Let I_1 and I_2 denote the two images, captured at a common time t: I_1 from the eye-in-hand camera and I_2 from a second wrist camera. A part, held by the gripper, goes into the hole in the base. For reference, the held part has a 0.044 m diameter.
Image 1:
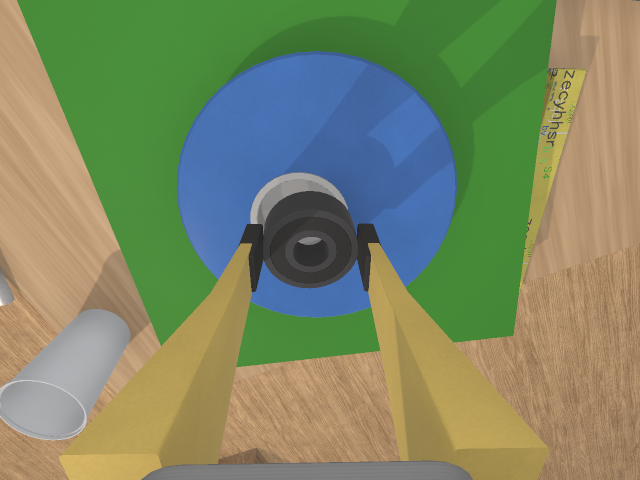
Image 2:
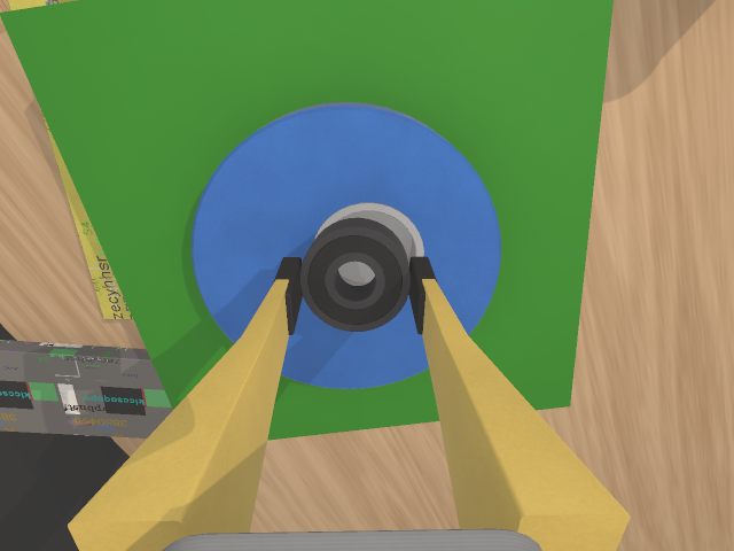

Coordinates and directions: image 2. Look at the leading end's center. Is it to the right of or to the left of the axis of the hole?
Left
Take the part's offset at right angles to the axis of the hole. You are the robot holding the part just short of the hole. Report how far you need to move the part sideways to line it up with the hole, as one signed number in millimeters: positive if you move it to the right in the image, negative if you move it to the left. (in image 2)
+4.9 mm
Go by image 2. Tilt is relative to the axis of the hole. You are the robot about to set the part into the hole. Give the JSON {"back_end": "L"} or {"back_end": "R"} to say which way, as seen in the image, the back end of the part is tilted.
{"back_end": "L"}
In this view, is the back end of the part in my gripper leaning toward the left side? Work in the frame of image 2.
Yes
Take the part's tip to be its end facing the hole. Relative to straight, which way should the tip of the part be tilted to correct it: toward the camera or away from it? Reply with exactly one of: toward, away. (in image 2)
toward
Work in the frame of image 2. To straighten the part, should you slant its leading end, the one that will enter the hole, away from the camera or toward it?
toward
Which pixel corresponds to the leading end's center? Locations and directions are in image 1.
x=309, y=230
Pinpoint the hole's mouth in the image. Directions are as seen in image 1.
x=299, y=220
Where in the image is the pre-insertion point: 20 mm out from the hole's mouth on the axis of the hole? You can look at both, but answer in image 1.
x=298, y=237
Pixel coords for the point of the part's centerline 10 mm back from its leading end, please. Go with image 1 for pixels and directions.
x=310, y=242
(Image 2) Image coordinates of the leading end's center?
x=357, y=267
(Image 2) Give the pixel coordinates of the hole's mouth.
x=368, y=257
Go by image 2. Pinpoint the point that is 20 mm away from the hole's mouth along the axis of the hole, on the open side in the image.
x=369, y=277
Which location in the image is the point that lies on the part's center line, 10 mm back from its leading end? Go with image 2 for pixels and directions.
x=356, y=275
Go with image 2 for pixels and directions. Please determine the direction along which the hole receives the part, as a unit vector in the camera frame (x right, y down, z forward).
[-0.02, -0.44, 0.90]
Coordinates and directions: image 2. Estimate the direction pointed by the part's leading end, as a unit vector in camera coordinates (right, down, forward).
[0.03, -0.32, 0.95]
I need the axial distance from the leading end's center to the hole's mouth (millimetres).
11.7 mm
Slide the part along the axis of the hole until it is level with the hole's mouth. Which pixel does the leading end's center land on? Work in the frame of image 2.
x=357, y=257
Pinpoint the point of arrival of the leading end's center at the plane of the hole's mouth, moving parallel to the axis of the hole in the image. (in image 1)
x=309, y=221
